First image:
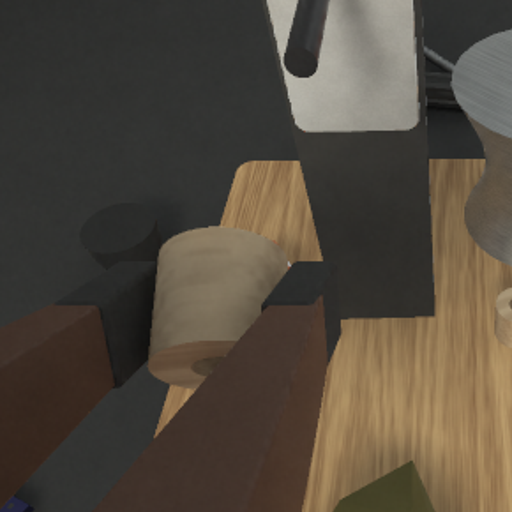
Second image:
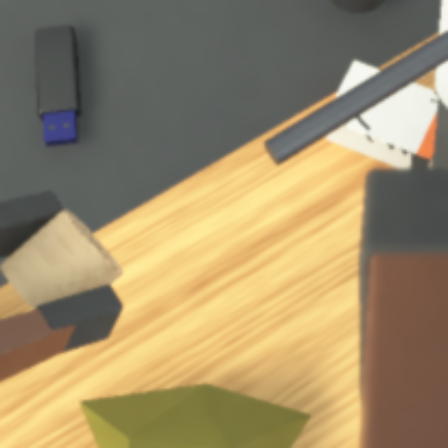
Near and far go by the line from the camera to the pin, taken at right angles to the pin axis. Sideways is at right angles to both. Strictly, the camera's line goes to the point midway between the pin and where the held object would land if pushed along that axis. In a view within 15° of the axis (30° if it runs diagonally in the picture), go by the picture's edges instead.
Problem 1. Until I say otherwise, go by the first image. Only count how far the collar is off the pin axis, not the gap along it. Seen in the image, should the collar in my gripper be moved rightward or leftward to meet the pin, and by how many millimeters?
Rightward, 4.7 mm
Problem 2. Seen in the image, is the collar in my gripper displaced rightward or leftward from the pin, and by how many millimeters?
Leftward, 4.7 mm
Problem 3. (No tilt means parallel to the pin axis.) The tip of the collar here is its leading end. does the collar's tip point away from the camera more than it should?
no
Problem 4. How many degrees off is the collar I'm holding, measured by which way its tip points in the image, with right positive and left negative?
-9°
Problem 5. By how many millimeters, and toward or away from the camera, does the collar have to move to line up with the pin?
12.1 mm toward the camera.
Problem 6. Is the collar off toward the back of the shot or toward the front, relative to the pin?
Toward the back
